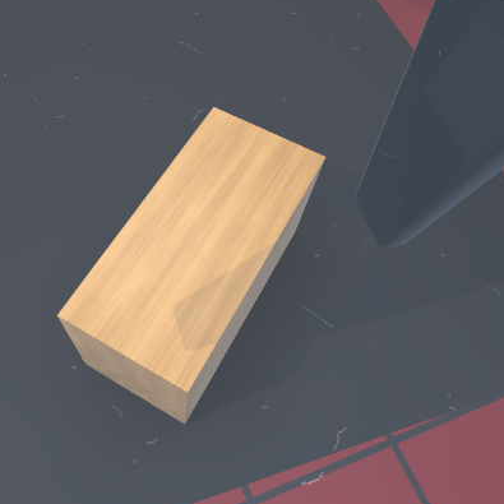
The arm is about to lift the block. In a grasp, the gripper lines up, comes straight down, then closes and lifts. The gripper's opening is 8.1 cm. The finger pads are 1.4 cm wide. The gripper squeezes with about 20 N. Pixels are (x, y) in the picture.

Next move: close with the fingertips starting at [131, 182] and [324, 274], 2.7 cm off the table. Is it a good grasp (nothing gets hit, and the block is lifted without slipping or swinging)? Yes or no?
Yes
